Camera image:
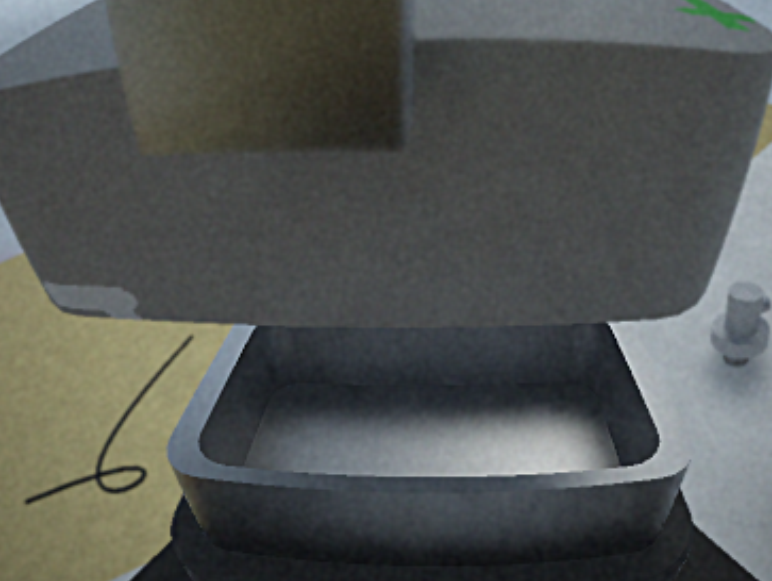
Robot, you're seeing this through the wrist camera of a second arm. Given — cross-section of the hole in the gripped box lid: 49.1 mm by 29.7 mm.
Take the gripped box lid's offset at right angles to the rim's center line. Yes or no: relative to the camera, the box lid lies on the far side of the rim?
Yes
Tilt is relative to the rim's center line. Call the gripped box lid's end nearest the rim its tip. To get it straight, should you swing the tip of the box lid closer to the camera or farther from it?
closer
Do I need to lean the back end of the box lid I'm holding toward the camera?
No.
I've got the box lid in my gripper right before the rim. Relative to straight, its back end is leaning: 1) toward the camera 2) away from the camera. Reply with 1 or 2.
1
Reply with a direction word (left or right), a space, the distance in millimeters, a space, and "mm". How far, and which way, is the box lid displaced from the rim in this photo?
left 5 mm
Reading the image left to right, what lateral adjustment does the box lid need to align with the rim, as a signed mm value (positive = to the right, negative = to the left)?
+5 mm
